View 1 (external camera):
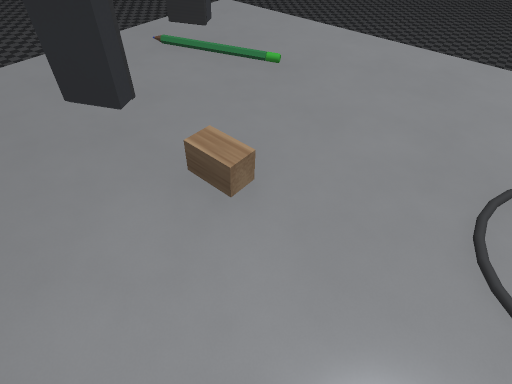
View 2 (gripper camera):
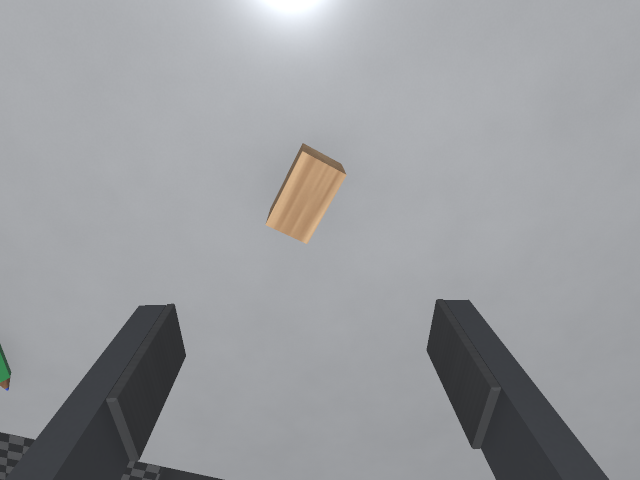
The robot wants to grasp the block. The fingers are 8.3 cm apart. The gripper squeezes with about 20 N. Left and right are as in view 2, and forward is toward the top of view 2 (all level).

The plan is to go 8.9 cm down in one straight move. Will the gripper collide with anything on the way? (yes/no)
yes
